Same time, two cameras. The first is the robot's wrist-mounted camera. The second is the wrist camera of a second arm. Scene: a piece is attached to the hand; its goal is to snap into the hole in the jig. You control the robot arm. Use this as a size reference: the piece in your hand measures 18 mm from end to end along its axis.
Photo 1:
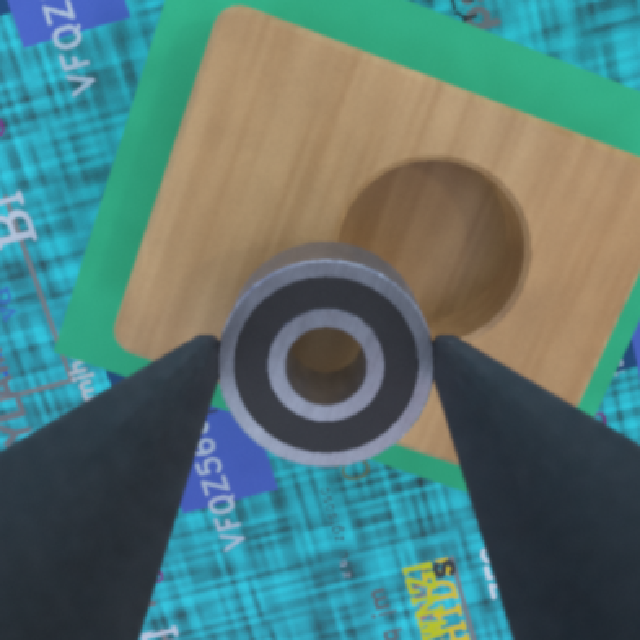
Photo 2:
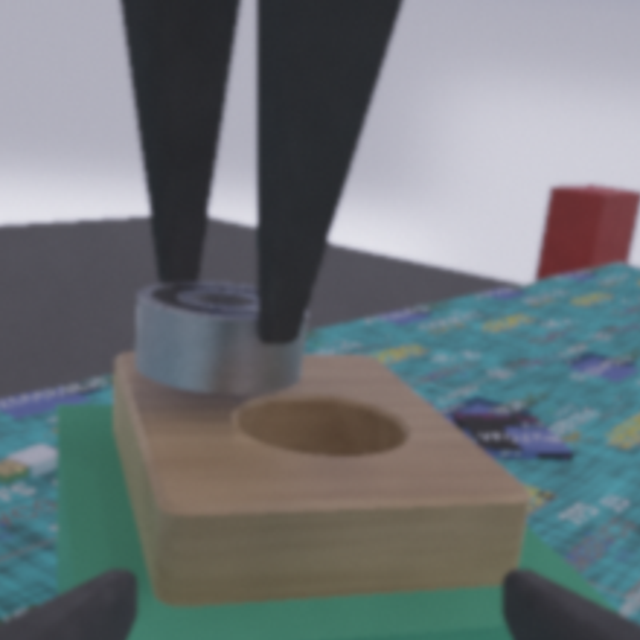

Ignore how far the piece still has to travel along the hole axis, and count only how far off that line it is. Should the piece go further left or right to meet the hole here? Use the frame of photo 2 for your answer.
right
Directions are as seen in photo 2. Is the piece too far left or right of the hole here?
left
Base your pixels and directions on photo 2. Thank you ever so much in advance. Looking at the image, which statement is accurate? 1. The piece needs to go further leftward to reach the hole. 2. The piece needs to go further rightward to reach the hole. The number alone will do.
2
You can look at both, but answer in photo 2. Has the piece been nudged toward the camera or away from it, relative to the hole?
Away from it
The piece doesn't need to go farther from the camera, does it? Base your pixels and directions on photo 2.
No, it doesn't.
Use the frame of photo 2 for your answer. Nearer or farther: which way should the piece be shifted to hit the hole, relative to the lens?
Nearer
